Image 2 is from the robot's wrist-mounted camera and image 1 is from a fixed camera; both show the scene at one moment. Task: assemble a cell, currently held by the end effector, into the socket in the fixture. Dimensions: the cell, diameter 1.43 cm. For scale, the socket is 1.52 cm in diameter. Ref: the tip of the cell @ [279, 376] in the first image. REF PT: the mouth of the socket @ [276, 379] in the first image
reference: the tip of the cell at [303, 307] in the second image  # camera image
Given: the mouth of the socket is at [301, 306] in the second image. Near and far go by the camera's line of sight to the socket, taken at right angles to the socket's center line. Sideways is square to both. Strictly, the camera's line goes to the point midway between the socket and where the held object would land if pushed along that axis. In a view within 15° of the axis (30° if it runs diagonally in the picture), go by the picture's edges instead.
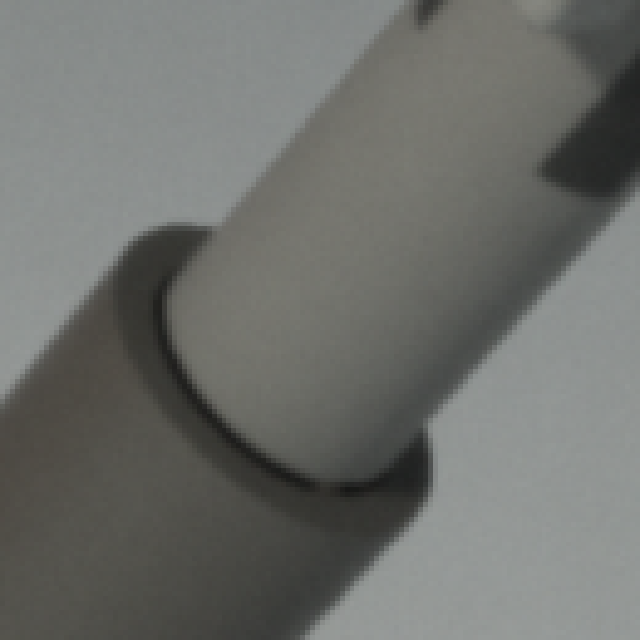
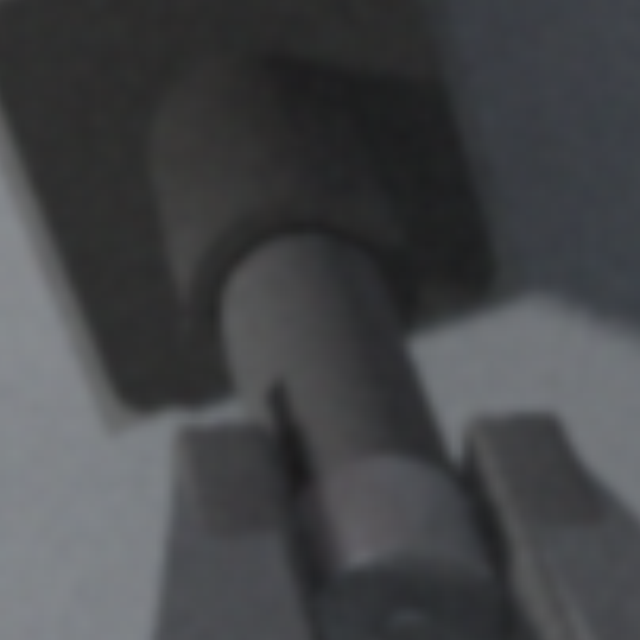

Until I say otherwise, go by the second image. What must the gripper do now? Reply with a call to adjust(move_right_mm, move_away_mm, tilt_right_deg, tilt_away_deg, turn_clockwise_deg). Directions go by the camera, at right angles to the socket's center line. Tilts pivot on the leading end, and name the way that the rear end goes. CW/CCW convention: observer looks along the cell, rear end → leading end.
adjust(-0.1, 0.0, 0, 0, 0)
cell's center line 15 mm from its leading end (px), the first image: [450, 179]
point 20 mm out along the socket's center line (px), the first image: [509, 112]
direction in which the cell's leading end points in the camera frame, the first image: [-0.59, 0.49, 0.65]
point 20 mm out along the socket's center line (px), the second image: [338, 419]
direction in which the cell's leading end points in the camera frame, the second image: [-0.03, -0.54, 0.84]
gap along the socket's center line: 0.2 mm
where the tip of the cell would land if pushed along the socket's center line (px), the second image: [302, 306]
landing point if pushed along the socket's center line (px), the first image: [277, 378]
